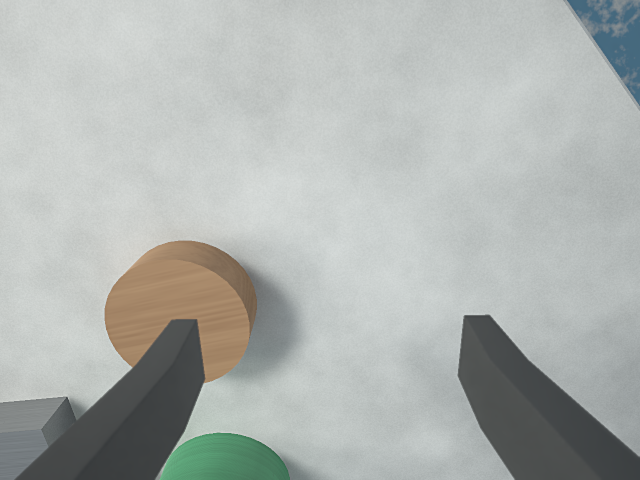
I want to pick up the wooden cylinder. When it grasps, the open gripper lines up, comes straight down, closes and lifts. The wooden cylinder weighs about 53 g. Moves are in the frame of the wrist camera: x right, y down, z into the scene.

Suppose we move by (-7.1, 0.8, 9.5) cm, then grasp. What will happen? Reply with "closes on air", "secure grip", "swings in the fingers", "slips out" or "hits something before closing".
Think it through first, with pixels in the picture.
Open fingertips: (111, 319) and (261, 317)
Their height above the table: 1.0 cm
Way in: clear.
The fingers overlap it by 1.4 cm from their tips.
Width at the pads: 6.8 cm
Once gripped, the pads press on it head-on.
Weight: about 53 g
Center of mass: (184, 313), 0.4 cm horizontally from the middle of where it's gripped
The pads can hold that.
Answer: secure grip
